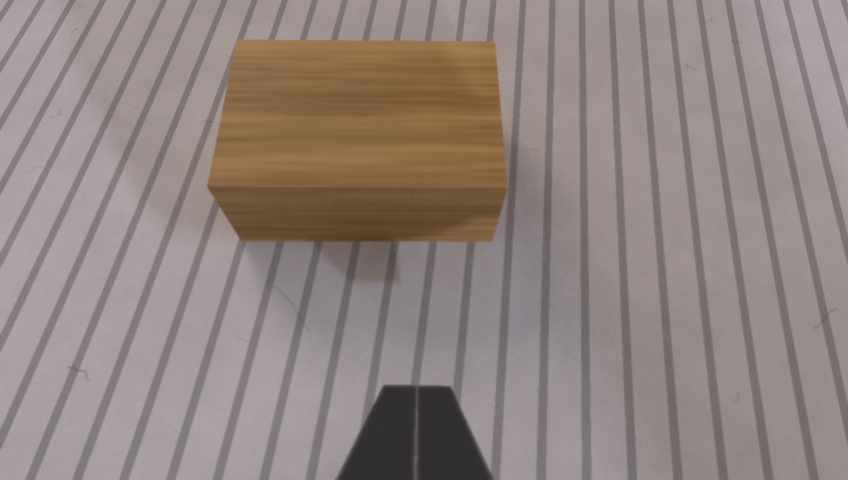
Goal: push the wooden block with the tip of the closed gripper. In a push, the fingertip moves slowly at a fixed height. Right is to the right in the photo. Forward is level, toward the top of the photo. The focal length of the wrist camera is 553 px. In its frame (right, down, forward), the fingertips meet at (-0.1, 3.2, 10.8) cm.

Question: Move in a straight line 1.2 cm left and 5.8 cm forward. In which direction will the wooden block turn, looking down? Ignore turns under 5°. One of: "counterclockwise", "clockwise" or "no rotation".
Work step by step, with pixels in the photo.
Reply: The push goes from (416, 402) to (368, 155).
In the photo, it goes mostly up.
The center of mass is at (366, 142). Projected to the push's height, it's at (363, 119).
The push's line passes through the center of mass.
Pushing up, through the center of mass, slides it with almost no turn.
Answer: no rotation

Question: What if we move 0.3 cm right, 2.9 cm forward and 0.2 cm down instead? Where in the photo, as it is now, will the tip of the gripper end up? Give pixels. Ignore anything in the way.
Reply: (430, 270)

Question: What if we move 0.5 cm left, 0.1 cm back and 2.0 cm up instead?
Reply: (386, 384)
